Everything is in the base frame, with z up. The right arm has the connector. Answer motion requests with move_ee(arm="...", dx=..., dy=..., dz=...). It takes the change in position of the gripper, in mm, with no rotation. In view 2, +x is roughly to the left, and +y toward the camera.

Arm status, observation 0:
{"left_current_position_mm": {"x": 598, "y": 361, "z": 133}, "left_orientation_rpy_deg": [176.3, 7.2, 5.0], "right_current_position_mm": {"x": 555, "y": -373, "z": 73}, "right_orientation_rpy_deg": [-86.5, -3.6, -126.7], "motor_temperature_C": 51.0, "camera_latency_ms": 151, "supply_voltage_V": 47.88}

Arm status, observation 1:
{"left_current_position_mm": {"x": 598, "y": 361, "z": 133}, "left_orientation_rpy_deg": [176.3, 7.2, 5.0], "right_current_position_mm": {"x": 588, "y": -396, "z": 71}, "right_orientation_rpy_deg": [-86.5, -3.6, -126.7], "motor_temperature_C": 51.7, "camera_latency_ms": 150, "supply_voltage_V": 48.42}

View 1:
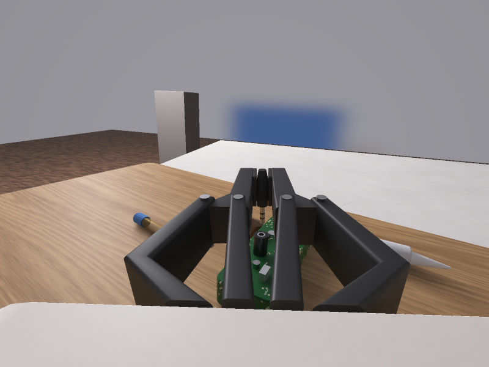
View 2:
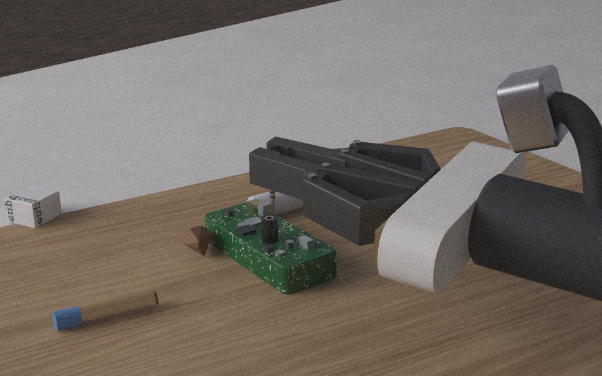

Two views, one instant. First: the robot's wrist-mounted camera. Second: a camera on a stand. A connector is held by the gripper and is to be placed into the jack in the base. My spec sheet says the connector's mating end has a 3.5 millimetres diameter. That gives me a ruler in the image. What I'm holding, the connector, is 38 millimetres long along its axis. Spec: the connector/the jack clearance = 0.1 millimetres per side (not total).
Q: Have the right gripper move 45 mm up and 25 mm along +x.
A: move_ee(arm="right", dx=25, dy=0, dz=45)
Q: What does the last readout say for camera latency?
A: 150 ms
